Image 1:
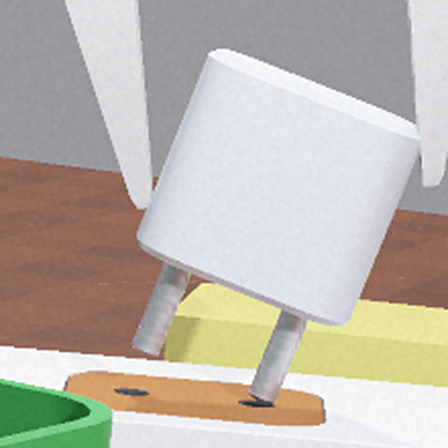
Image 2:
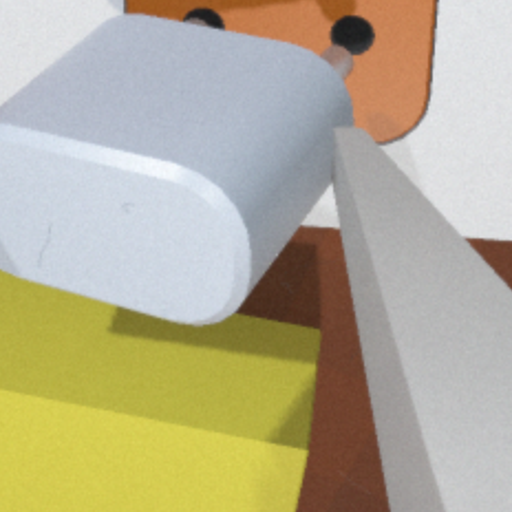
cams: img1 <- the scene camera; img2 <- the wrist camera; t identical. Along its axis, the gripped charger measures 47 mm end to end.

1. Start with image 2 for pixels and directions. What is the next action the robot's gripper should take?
Swing the gripped charger's rear end 17° right and 3° closer to the camera, pivoting on its leading end. Move the gripped charger 1 mm right and 1 mm closer to the camera. Then slide it straight in.
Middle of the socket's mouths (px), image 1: (194, 397)
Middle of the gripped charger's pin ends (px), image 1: (202, 375)
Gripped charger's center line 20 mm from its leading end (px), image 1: (251, 255)
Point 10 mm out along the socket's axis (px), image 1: (199, 333)
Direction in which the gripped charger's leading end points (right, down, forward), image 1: [-0.36, 0.92, 0.13]
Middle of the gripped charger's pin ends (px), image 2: (267, 46)
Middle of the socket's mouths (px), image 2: (277, 31)
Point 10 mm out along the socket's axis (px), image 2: (269, 66)
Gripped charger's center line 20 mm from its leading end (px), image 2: (200, 114)
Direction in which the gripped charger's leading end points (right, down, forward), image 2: [0.45, -0.44, 0.78]
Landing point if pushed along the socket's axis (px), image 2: (269, 34)
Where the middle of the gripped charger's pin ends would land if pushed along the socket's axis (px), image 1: (200, 397)

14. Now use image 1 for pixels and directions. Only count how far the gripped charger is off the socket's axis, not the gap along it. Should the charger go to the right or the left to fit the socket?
It should go to the left.

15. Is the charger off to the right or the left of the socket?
It's off to the right.
